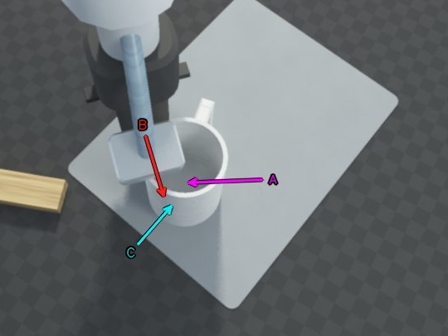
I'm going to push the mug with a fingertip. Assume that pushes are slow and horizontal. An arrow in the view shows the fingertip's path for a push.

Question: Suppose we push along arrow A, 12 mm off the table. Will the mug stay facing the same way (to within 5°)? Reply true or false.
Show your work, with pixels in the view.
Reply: The push goes from (261, 179) to (189, 182).
In the view, it goes mostly left.
The center of mass is at (186, 171). Projected to the push's height, it's at (186, 181).
The push's line passes through the center of mass.
Pushing left, through the center of mass, slides it with almost no turn.
Answer: true
